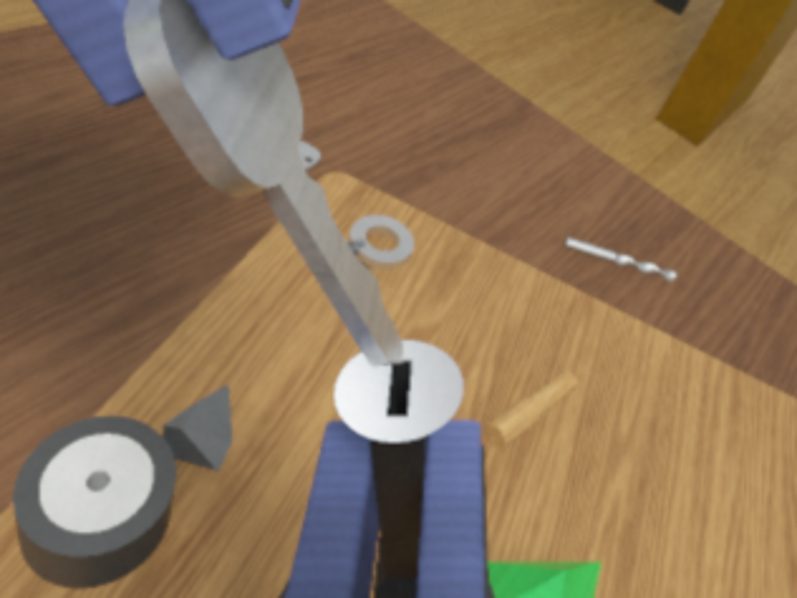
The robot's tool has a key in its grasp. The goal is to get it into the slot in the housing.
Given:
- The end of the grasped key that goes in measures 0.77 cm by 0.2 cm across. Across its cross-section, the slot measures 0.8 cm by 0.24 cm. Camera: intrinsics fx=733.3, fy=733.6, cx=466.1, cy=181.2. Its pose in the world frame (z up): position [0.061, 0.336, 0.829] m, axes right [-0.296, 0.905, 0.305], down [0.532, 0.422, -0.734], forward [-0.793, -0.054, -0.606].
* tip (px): (394, 356)

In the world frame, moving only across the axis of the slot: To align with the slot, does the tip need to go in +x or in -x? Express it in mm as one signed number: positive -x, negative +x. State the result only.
-3
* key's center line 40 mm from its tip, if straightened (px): (367, 11)
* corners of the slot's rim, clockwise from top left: (391, 359), (413, 359), (408, 418), (385, 418)

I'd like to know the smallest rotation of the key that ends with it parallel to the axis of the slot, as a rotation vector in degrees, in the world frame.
[-19, -5, -2]

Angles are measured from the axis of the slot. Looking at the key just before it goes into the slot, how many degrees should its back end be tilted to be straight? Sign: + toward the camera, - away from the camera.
+3°

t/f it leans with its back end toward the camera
false
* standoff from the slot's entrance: 1 mm

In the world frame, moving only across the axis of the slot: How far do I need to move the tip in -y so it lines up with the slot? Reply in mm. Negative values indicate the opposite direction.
-2
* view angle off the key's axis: 50°
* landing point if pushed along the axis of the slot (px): (395, 361)

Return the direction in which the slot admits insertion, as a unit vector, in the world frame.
[0.00, 0.32, -0.95]
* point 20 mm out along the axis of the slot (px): (388, 241)

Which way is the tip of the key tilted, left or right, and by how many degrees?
Right, 20 degrees

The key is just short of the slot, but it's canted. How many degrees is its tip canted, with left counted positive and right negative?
-20°
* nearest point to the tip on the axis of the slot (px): (399, 382)

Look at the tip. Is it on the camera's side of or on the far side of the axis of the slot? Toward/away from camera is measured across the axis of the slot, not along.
far side

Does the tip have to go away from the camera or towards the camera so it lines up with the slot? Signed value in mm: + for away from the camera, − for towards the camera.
-4
